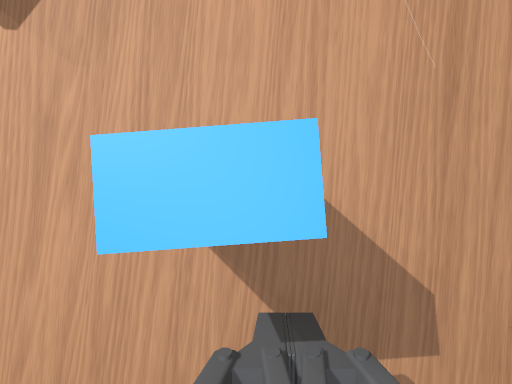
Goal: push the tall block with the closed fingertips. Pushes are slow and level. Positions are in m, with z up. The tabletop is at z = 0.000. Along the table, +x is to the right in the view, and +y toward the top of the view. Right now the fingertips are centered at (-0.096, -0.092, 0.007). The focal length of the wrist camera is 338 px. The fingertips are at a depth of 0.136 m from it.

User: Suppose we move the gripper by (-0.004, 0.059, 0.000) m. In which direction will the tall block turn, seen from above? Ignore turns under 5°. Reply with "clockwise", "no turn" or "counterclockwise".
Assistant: counterclockwise

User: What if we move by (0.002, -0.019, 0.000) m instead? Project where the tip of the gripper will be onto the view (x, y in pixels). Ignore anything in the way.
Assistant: (290, 383)
